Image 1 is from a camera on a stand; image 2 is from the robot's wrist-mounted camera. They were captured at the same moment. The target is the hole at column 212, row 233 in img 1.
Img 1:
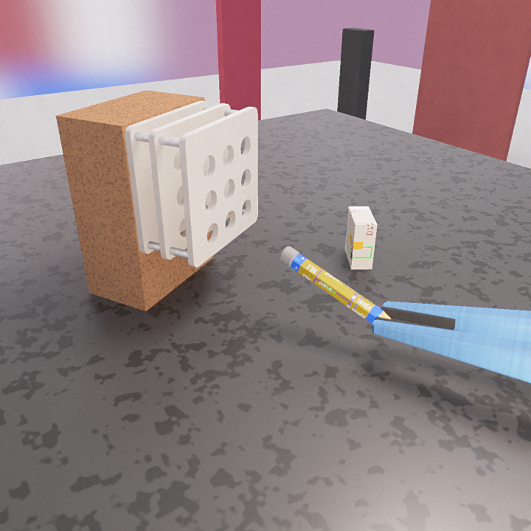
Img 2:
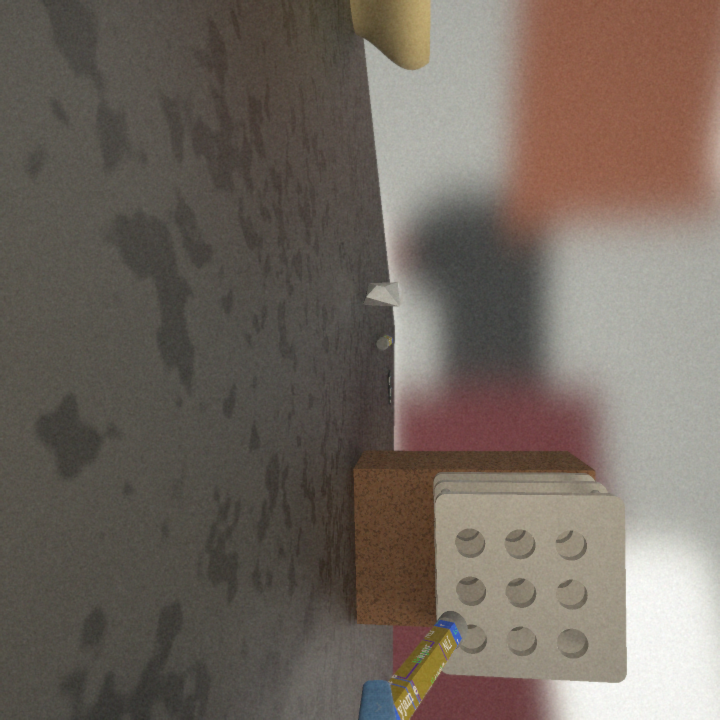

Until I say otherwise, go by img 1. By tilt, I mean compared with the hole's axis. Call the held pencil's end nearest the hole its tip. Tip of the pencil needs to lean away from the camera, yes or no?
Yes

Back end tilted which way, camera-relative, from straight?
Away from the camera.

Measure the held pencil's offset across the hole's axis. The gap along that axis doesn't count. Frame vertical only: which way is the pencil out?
Toward the bottom

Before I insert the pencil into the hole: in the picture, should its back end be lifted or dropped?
Lifted

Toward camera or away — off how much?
18 mm away from the camera.

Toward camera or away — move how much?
18 mm toward the camera.
